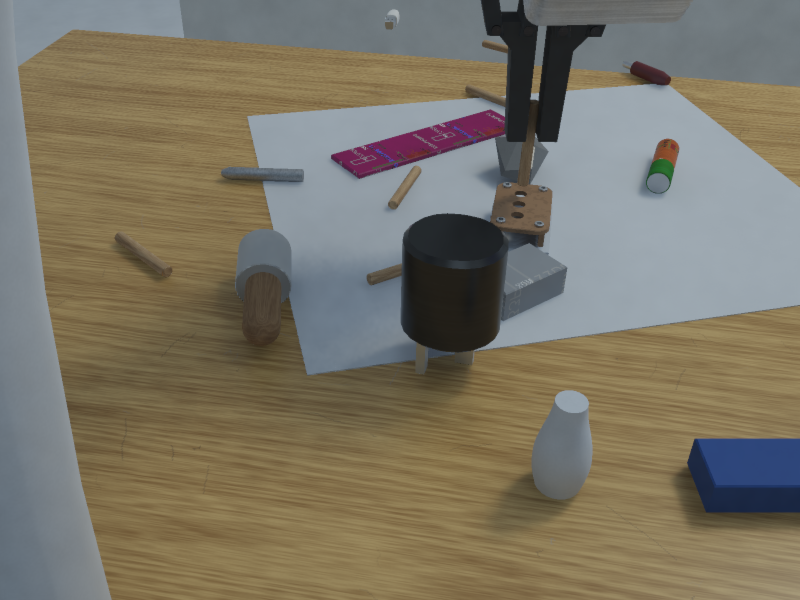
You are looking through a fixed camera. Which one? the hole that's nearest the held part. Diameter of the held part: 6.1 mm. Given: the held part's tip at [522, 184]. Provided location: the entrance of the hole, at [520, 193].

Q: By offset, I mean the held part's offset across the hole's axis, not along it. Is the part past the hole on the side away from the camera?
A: No
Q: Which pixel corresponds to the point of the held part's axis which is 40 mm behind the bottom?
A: [532, 113]
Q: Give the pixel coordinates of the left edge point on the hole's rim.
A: [514, 193]
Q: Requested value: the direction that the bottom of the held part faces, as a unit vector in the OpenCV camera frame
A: [-0.04, 0.83, 0.56]
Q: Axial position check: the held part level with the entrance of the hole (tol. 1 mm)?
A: No
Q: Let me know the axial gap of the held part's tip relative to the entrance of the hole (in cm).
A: 0.72 cm
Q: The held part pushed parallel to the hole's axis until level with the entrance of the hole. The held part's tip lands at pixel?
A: [521, 195]
